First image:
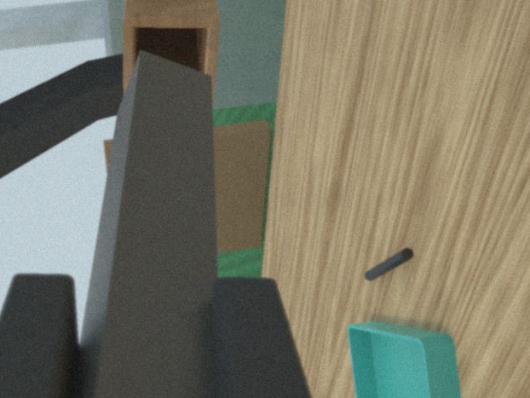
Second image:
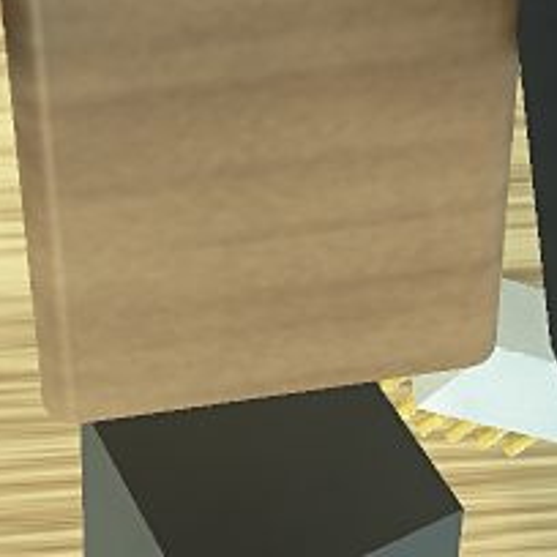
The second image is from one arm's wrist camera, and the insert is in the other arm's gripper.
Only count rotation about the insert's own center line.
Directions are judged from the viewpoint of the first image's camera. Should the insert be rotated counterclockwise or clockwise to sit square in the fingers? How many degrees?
counterclockwise, 19°
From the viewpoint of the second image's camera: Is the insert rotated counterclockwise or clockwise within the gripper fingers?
counterclockwise
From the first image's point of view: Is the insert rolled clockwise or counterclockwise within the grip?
clockwise
